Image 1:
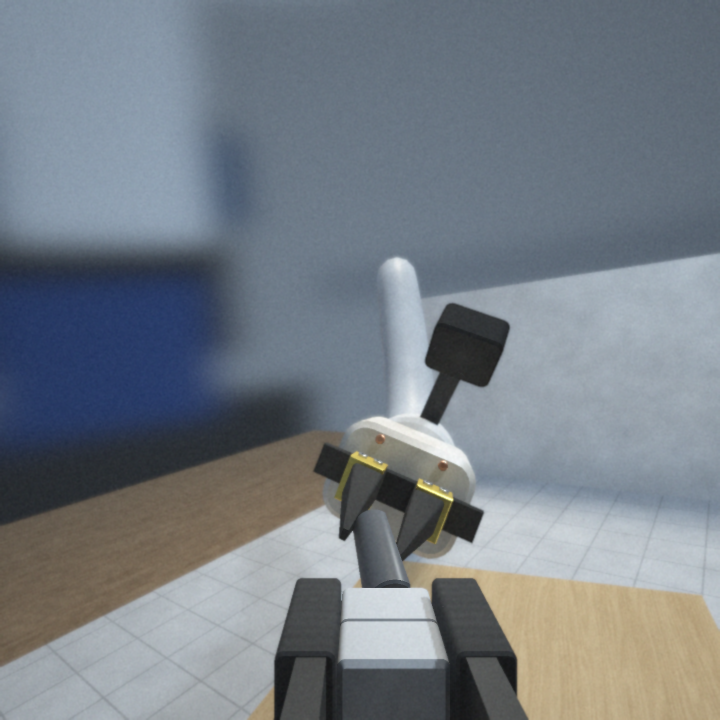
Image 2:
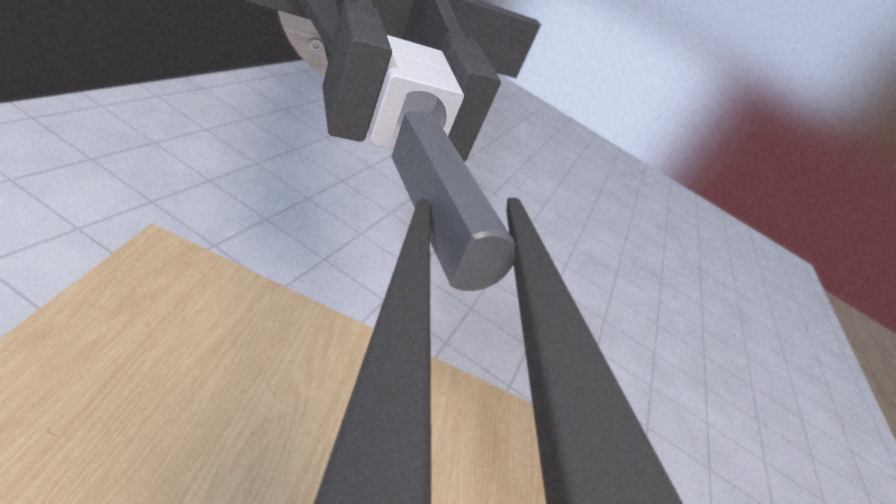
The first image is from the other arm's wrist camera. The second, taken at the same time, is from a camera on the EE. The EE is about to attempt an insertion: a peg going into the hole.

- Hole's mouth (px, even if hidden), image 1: (385, 630)
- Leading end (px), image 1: (394, 608)
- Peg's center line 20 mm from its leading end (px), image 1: (383, 567)
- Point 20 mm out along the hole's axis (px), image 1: (381, 586)
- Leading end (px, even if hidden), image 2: (412, 136)
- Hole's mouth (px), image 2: (416, 119)
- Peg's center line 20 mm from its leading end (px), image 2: (437, 182)
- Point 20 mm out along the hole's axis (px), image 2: (432, 163)
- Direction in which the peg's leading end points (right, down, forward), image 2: [-0.31, -0.63, 0.71]
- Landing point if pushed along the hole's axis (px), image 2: (406, 117)
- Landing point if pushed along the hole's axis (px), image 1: (397, 631)
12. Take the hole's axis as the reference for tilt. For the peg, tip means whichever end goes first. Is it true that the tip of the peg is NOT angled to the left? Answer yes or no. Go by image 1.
yes
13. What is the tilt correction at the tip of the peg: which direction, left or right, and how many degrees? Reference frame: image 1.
Left, 4°
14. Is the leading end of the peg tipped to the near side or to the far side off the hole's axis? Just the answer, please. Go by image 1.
Far side
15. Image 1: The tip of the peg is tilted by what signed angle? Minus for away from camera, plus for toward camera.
-4°
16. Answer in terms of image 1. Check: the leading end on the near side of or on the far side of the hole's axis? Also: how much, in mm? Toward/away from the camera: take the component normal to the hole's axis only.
Far side, 0.5 mm
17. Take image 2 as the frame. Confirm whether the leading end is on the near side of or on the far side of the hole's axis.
Near side
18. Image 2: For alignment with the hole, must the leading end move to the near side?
No
